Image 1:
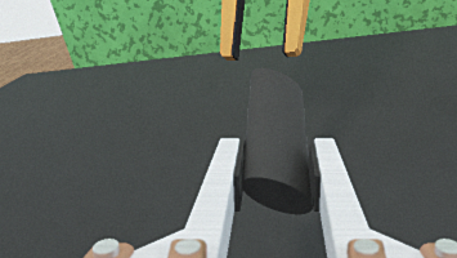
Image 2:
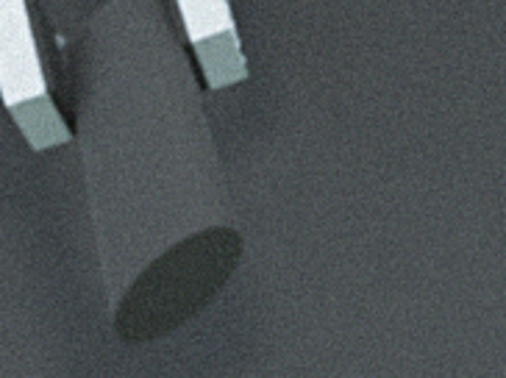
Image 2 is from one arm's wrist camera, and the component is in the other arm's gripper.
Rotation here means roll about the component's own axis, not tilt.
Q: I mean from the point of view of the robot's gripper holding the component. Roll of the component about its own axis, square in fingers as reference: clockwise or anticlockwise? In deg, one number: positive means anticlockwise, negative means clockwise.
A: -30
